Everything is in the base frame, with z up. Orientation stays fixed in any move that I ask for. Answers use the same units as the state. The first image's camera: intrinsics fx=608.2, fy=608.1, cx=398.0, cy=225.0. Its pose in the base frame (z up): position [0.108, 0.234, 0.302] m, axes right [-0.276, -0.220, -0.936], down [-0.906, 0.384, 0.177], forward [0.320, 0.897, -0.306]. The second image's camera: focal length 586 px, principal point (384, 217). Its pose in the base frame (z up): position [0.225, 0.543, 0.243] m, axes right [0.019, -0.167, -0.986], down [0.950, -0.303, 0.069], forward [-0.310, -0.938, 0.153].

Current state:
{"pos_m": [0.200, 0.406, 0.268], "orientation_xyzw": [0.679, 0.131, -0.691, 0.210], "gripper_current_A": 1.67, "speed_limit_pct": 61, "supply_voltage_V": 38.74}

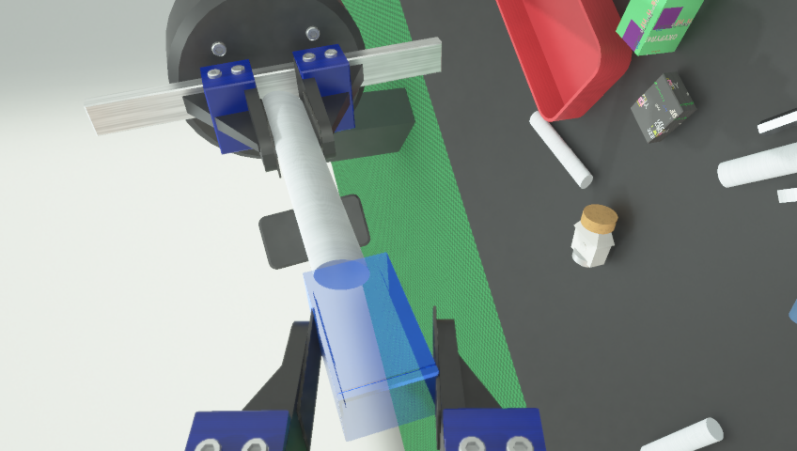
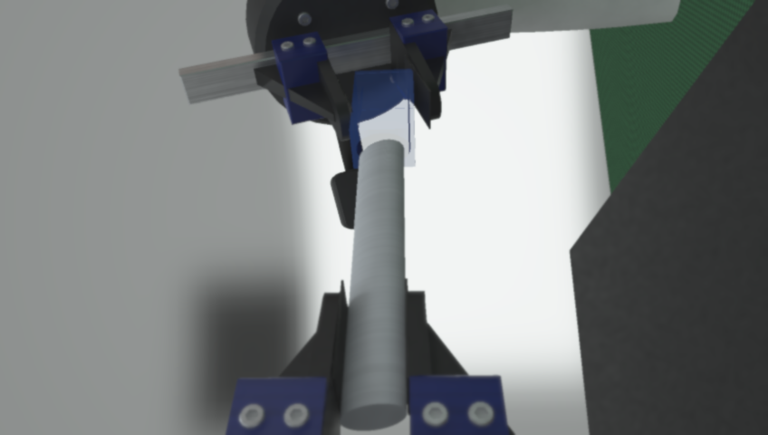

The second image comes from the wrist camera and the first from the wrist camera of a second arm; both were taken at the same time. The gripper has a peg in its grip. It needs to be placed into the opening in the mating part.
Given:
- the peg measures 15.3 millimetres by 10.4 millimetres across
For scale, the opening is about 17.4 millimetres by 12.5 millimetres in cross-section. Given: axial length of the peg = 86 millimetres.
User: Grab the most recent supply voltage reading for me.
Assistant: 38.74 V
